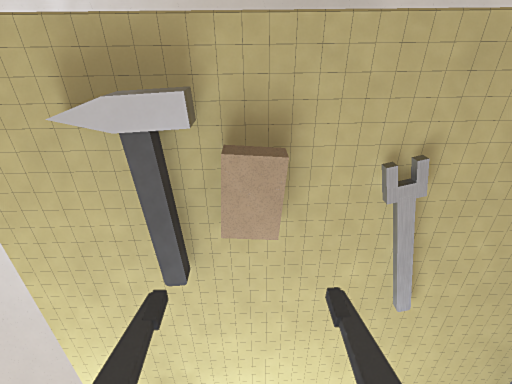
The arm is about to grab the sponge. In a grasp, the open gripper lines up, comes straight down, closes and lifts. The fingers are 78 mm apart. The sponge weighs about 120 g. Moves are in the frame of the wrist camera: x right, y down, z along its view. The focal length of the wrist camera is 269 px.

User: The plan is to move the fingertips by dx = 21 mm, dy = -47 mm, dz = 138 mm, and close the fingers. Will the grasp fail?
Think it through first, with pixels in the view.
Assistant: Open fingertips: (233, 195) and (310, 195)
Their height above the table: 15 mm
Way in: a finger hits the sponge at (231, 197).
Answer: Yes

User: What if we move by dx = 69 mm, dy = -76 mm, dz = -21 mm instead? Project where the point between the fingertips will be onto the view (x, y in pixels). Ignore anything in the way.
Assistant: (411, 129)
